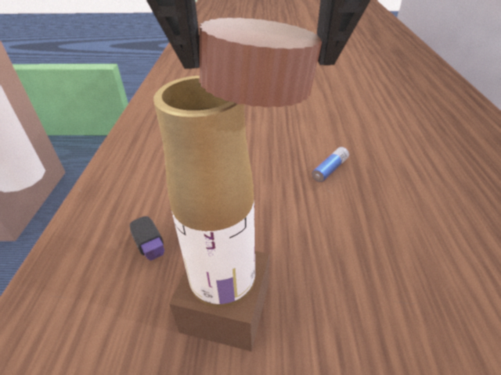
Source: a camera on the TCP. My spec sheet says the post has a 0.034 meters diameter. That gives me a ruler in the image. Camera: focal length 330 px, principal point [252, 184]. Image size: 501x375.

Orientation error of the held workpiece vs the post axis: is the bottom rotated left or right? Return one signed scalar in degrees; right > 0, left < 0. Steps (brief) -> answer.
Bottom at [255, 84]
10 mm back along its center line: [258, 56]
If it were straight, that would be at [255, 57]
The difference has a component of 3.4 px right
At about 2.82 px/mm, that's 3.4 / 2.82 = 1.2 mm
Its tail end leans asin(1.2 / 10) = 7° that way, so its bottom points left
Final answer: -7
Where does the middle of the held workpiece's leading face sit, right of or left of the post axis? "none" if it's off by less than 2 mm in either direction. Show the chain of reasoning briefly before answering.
Bottom at [255, 84], post at [199, 92]
Gap along the axis ≈ 3.0 mm
Pushed straight on, it lands at [255, 91]
Its miss has a component of 56.4 px right
Scale that way ≈ 2.65 px/mm
Offset = 56.4 / 2.65 = 21.3 mm
Final answer: Right
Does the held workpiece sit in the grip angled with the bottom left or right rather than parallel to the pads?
Left
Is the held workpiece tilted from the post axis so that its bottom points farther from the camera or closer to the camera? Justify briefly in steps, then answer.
Bottom at [255, 84]
10 mm back along its center line: [258, 56]
If it were straight, that would be at [255, 57]
The difference has a component of 0.7 px farther from the camera
At about 1.05 px/mm, that's 0.7 / 1.05 = 0.7 mm
Its tail end leans asin(0.7 / 10) = 4° that way, so its bottom points closer to the camera
Final answer: Closer
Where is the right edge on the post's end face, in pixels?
[242, 90]
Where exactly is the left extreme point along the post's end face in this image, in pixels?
[155, 95]
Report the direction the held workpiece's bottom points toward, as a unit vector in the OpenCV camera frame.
[-0.10, 0.80, 0.59]
